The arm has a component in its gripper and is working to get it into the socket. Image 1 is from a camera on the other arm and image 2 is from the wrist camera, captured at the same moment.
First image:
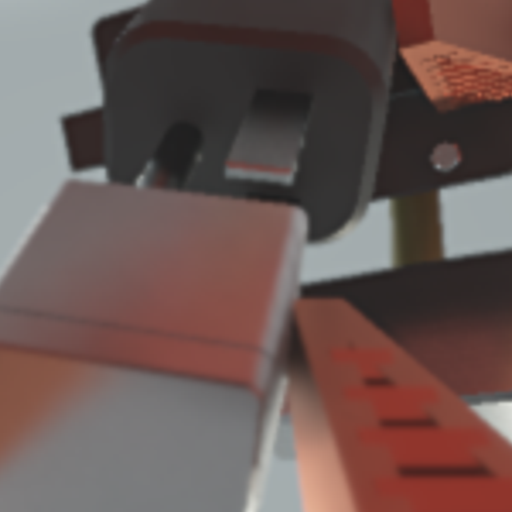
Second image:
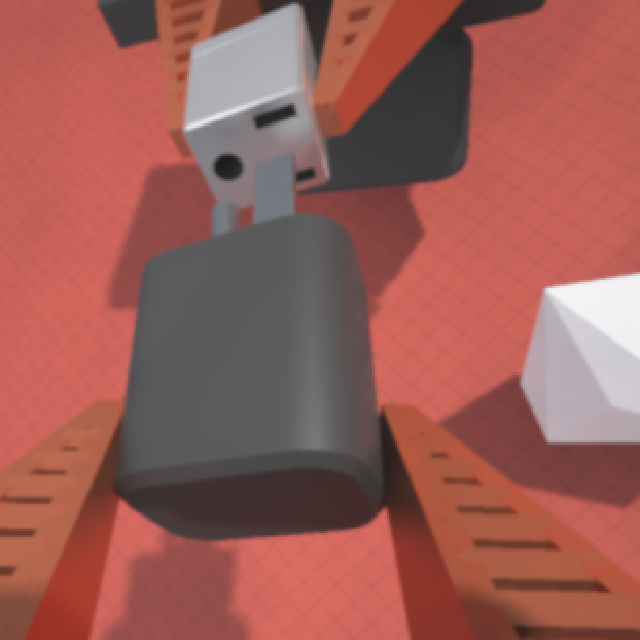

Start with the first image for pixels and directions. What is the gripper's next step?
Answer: It's lined up and straight, so push it straight in.
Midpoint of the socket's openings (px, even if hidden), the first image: x=178, y=285
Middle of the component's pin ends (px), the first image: x=202, y=226
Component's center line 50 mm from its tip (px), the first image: x=273, y=49
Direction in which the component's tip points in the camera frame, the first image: [-0.25, 0.61, -0.75]
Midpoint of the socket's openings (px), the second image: x=258, y=157
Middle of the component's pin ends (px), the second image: x=258, y=200
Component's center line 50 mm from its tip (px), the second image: x=252, y=468
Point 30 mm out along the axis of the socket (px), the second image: x=256, y=288
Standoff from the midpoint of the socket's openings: 11 mm
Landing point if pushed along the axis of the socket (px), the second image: x=258, y=157
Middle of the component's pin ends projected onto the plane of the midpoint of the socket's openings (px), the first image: x=178, y=285
